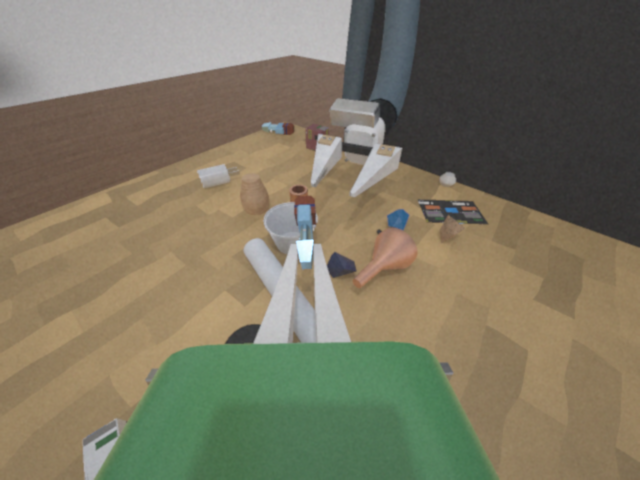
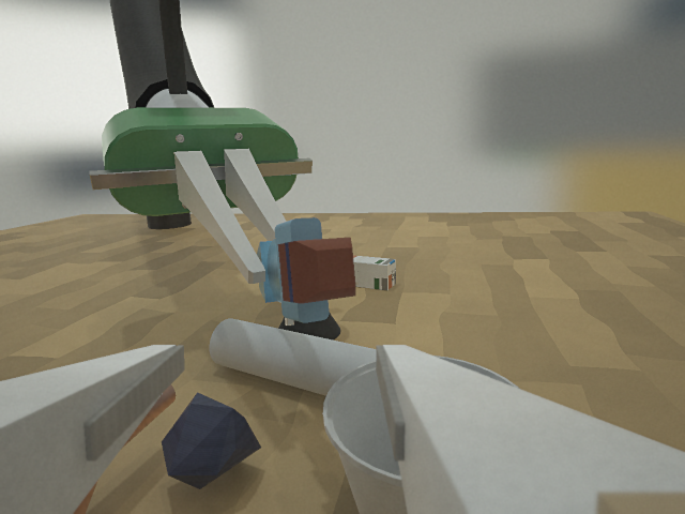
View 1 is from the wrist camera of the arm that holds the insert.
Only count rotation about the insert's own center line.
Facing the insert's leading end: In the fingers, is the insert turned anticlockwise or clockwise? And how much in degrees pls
clockwise, 4.3°
